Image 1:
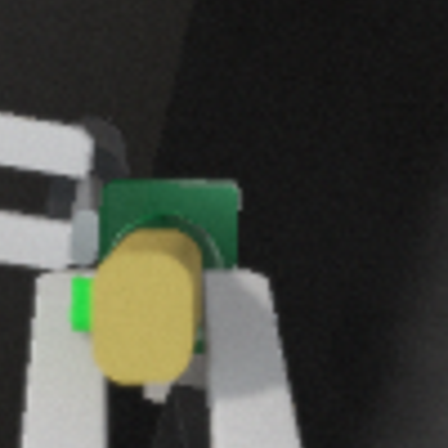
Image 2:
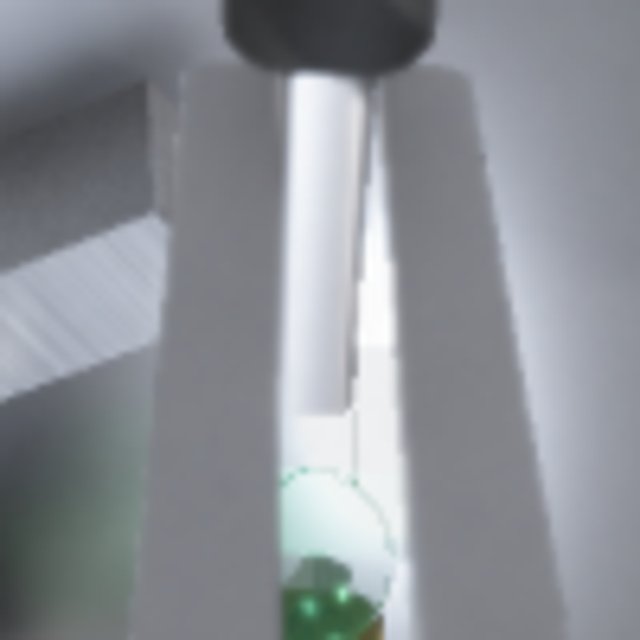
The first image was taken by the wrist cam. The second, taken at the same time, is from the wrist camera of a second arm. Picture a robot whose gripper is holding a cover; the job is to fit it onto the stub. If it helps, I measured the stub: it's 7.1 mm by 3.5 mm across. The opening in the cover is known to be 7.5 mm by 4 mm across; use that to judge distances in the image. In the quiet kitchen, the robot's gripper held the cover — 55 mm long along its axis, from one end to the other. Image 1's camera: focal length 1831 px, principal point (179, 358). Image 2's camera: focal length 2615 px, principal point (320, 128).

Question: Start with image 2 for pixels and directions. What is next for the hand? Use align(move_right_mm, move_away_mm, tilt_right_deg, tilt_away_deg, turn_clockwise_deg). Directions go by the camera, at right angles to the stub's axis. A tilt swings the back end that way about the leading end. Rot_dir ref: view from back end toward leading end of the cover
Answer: align(-0.2, -10.4, -3, 5, 7)
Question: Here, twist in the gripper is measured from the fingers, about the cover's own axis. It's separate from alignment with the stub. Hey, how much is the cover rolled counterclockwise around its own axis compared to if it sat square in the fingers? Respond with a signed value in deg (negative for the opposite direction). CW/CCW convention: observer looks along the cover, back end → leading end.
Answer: -0.2
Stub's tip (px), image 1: (84, 237)
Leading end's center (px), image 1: (172, 260)
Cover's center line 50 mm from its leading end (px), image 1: (145, 312)
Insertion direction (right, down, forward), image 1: [-0.04, -0.21, 0.98]
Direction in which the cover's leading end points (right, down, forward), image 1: [0.05, -0.15, 0.99]
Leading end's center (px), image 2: (313, 401)
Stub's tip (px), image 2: (310, 398)
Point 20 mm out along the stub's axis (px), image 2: (303, 552)
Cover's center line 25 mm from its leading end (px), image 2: (319, 597)
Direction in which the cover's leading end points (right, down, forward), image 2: [-0.02, -0.79, -0.62]
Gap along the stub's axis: 12.5 mm
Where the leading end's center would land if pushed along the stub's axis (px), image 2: (317, 302)
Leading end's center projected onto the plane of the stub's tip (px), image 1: (168, 244)
